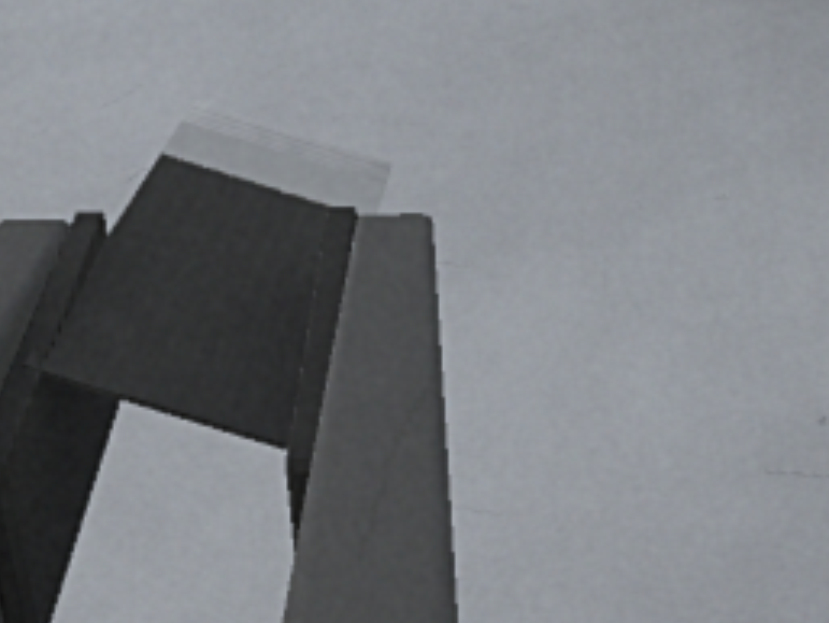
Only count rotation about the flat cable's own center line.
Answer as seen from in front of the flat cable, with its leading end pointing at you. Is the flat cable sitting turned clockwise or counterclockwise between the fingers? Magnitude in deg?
Counterclockwise, 18.6°
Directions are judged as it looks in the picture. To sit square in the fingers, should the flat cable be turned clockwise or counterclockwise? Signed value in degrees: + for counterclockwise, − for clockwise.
+18.6
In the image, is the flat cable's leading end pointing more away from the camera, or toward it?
Away
